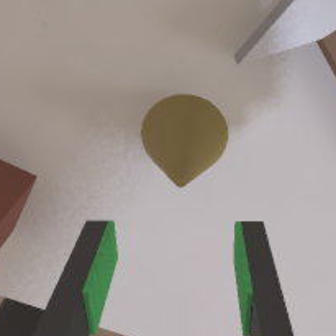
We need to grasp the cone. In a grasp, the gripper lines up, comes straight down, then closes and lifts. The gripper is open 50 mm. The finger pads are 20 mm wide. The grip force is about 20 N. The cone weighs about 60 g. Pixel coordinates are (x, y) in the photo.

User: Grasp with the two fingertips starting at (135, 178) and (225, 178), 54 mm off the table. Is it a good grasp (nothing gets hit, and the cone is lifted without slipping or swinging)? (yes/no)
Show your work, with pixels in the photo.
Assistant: Way in: clear.
The fingers overlap it by 8 mm from their tips.
Width at the pads: 11 mm
Once gripped, the pads press on it about 25° from head-on.
Weight: about 60 g
Center of mass: (183, 146), 0 mm horizontally from the middle of where it's gripped
The pads can hold that.
Answer: yes
